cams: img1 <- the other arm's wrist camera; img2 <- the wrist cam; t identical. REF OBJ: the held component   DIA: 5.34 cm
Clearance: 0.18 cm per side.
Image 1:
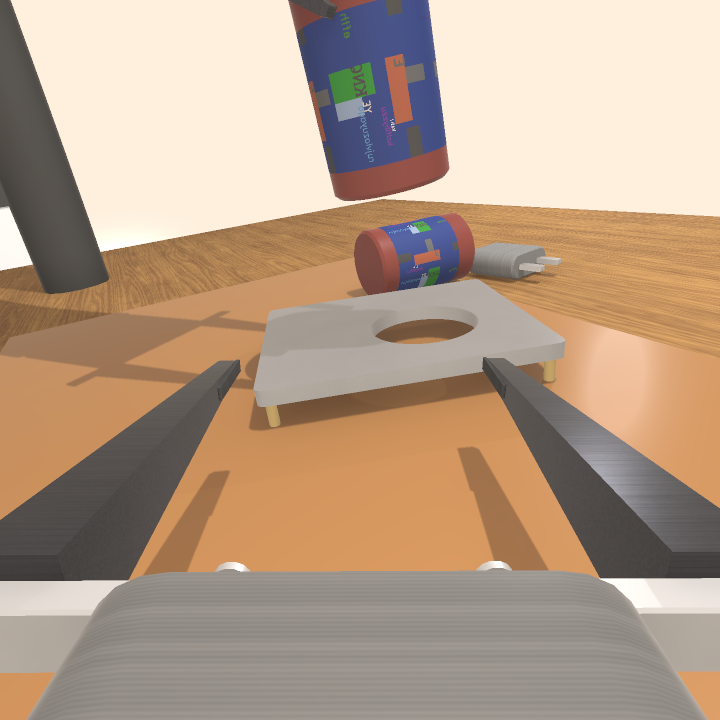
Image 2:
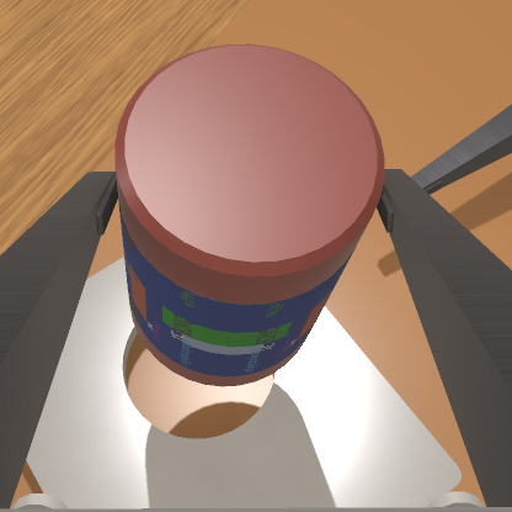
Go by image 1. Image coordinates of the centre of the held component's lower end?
[391, 185]
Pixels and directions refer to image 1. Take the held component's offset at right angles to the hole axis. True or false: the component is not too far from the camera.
True
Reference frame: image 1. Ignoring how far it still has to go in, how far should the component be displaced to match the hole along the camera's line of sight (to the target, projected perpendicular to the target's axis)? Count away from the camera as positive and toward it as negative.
+7.4 mm
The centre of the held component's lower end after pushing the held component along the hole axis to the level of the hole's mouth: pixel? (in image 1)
[404, 330]
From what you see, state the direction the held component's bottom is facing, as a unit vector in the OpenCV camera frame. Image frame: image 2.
[-0.09, 0.48, 0.87]
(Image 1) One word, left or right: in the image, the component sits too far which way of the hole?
left
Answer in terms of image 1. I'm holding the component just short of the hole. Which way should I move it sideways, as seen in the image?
Right.
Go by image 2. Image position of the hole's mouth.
[199, 360]
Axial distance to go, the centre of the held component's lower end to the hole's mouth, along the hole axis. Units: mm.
71.2 mm
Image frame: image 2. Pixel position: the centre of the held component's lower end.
[223, 295]
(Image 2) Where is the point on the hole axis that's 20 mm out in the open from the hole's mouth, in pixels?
[196, 340]
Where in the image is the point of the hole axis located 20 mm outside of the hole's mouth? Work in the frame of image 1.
[420, 287]
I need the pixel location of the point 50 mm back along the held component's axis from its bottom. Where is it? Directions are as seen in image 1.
[368, 60]
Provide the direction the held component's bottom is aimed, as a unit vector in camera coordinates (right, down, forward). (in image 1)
[0.22, 0.86, 0.46]
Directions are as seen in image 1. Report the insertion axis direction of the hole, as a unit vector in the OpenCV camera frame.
[0.13, 0.90, 0.42]
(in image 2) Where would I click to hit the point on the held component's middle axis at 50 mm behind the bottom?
[238, 216]
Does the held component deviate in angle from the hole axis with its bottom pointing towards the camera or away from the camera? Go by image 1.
away
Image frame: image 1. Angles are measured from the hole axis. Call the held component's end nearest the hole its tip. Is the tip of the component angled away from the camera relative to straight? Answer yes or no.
yes
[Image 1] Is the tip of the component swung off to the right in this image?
Yes.
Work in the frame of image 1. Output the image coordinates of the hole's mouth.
[423, 323]
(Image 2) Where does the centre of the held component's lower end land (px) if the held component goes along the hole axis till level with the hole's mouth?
[228, 376]
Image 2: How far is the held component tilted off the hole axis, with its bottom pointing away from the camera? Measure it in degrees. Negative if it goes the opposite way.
4
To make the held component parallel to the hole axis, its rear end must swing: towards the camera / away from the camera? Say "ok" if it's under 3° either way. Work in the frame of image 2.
away
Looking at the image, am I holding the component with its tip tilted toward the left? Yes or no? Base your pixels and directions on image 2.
Yes
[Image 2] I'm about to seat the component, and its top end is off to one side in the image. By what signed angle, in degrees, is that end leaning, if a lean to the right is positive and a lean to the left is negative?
5°
